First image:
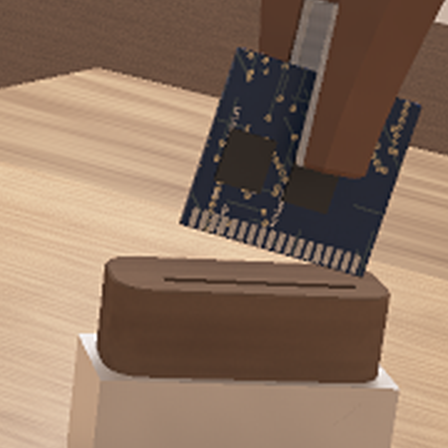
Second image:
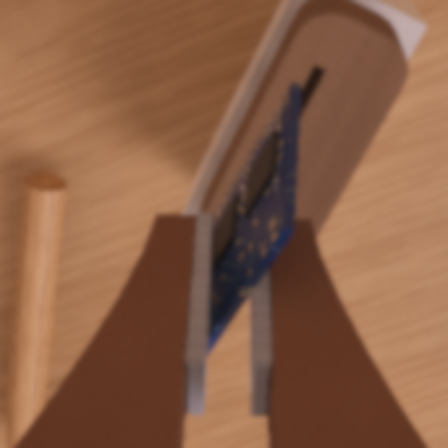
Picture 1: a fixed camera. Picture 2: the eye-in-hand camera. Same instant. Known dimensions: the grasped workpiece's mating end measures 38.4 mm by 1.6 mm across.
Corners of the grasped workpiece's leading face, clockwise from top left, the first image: (179, 223), (359, 276), (362, 278), (181, 225)
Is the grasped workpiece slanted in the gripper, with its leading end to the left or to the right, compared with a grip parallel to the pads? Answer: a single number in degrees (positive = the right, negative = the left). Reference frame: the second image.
3.8
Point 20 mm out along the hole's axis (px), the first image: (274, 185)
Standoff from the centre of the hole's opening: 8.1 mm
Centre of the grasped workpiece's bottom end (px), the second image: (245, 168)
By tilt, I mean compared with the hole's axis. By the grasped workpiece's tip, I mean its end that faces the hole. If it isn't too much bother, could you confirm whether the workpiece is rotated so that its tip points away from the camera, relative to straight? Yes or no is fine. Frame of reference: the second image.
No
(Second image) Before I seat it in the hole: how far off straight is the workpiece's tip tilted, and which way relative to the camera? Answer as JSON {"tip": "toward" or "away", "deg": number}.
{"tip": "toward", "deg": 14.5}
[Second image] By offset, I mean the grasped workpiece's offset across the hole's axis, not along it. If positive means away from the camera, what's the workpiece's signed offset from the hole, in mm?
-1.2 mm
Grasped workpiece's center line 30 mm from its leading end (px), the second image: (229, 294)
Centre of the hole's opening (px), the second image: (270, 161)
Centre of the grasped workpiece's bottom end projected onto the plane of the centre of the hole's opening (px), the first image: (266, 290)
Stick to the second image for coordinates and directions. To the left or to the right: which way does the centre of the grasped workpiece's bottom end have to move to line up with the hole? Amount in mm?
Right, 4.1 mm
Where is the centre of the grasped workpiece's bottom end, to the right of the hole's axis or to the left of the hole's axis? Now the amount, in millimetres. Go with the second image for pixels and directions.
Left, 4.1 mm
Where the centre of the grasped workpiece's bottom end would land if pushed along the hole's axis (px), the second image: (249, 151)
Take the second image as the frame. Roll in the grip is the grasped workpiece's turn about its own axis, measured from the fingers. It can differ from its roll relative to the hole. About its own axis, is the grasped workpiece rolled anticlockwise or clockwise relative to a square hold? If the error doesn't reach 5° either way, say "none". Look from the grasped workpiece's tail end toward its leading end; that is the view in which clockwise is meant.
Clockwise
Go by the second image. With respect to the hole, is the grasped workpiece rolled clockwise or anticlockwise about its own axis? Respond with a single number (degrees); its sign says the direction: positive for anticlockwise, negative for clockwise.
-0.8
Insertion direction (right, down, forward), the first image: [-0.11, 0.94, 0.32]
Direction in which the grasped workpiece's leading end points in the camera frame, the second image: [0.08, -0.66, 0.74]
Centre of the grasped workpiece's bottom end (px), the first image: (271, 251)
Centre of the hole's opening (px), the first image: (260, 283)
